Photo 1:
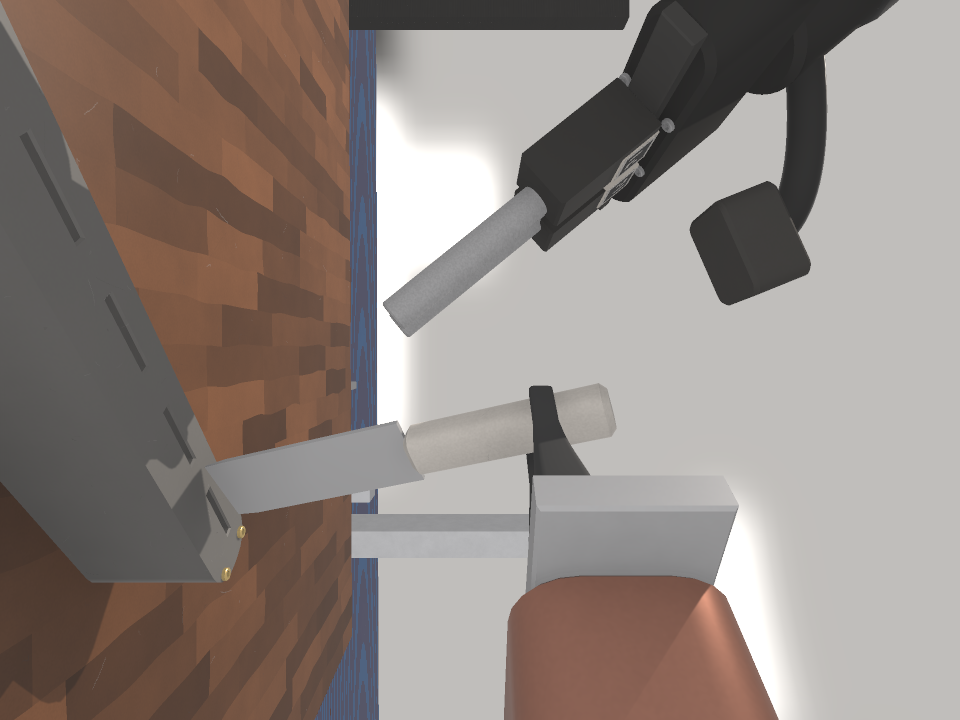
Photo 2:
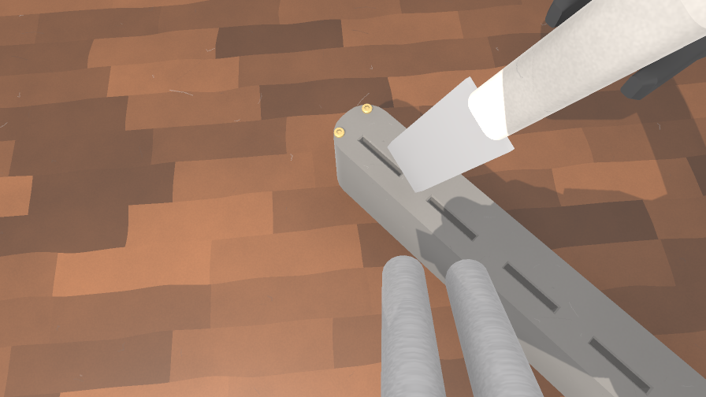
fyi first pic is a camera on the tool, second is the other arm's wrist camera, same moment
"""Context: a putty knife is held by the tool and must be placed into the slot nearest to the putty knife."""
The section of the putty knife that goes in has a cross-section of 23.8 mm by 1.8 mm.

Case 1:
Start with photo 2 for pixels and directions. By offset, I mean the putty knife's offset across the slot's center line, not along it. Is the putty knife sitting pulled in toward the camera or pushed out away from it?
Pulled in toward the camera, 7.6 mm.

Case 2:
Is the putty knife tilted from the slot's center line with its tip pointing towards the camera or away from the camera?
away

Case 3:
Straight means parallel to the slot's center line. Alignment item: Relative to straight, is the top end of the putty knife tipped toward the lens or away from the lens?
The top end is tipped 10° toward the lens.

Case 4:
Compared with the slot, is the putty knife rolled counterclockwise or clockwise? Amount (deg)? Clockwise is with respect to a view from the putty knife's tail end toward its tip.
clockwise, 11°

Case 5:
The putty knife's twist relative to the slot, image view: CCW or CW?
CW
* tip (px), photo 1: (222, 490)
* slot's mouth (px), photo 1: (219, 512)
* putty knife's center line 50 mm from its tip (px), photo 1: (350, 463)
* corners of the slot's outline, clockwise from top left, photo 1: (210, 488), (230, 528), (227, 534), (207, 495)
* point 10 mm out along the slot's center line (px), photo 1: (246, 512)
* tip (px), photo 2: (402, 169)
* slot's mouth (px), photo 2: (380, 155)
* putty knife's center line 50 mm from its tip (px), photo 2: (454, 136)
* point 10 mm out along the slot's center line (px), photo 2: (382, 144)
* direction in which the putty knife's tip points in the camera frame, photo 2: [-0.24, 0.16, 0.96]
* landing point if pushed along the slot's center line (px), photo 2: (401, 174)
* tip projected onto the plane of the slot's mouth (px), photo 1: (208, 490)
